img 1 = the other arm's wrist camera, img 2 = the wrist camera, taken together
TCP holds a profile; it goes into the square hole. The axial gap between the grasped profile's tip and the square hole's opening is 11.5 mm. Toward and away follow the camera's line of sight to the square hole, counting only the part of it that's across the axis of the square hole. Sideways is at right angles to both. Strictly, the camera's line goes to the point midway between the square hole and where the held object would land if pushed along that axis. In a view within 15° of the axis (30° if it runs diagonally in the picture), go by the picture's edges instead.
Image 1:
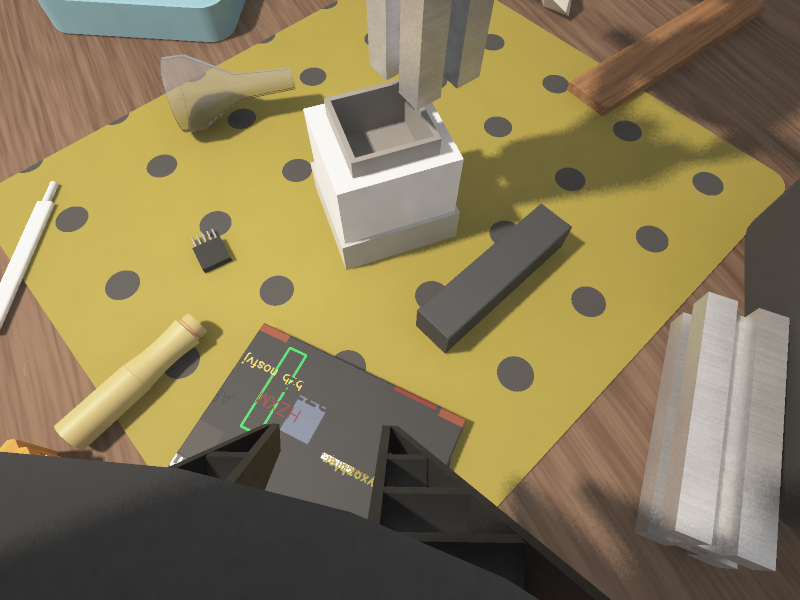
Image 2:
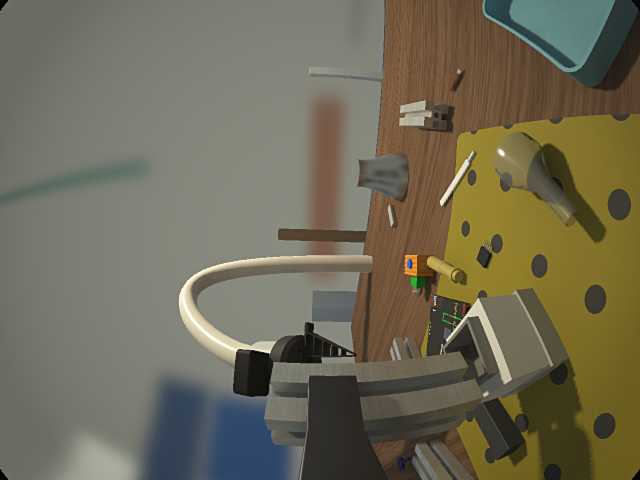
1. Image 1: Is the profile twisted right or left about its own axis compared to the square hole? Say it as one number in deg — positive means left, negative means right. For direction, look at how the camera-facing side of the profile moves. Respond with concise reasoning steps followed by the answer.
Across its leading end, its midline runs from (392, 86) to (454, 54)
Matched to the square hole, that would run from (387, 79) to (460, 61)
So it's rolled about 17° right
Answer: -17
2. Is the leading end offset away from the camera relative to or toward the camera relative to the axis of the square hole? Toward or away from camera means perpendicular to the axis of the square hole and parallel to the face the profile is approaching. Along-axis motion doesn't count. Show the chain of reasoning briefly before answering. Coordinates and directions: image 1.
Image 1: leading end at (424, 70), square hole at (381, 118)
Image 2: leading end at (460, 390), square hole at (462, 359)
Let g be the gap along the axis, d the offset away from image 1's camera, and s the offset to the right in image 1
s ≈ 16.4 mm
In image 1 it looks 16.7 mm out along the axis: 0.73 g + 0.68 d - 0.04 s = 16.7
In image 2 it looks 2.3 mm out along the axis: 0.83 g - 0.55 d = 2.3
Solving: g = 11.5 mm, d = 13.2 mm
Answer: Away
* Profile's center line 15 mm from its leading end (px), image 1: (426, 34)
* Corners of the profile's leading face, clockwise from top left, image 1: (369, 63), (430, 33), (479, 76), (416, 110)
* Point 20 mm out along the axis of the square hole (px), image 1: (379, 74)
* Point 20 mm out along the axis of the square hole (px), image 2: (433, 364)
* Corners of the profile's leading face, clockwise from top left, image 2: (459, 351), (484, 396), (458, 427), (441, 385)
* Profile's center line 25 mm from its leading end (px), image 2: (416, 399)
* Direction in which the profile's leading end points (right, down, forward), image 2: [1.00, 0.01, 0.01]
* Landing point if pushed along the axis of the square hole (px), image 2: (477, 386)
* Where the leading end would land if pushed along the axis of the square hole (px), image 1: (422, 94)
